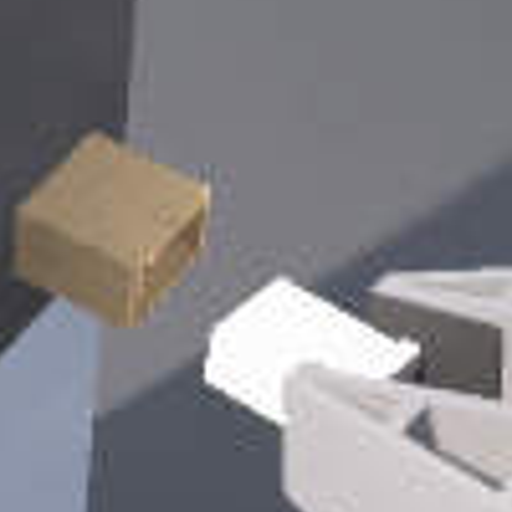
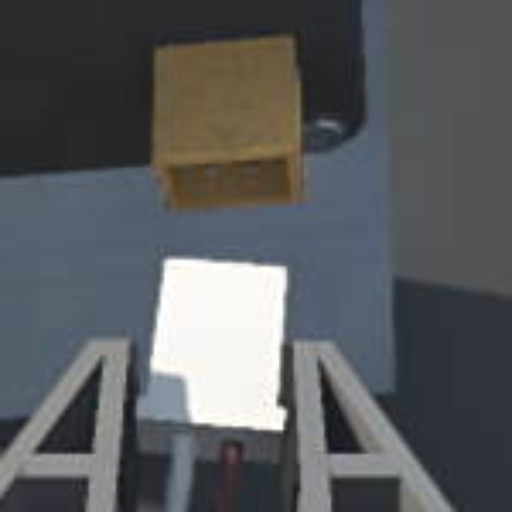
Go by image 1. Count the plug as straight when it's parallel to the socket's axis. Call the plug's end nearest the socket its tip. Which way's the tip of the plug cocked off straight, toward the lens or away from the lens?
Away

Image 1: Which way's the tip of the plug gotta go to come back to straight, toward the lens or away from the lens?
Toward

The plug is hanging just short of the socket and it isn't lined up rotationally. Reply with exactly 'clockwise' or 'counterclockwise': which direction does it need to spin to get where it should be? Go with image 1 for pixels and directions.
counterclockwise

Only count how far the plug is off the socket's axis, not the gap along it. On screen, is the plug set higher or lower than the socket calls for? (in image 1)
lower

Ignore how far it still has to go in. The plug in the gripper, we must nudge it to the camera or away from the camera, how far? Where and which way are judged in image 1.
To the camera, 1.8 mm.

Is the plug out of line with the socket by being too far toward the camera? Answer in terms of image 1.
No

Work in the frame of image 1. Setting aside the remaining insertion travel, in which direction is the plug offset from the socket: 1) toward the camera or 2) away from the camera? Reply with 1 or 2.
2
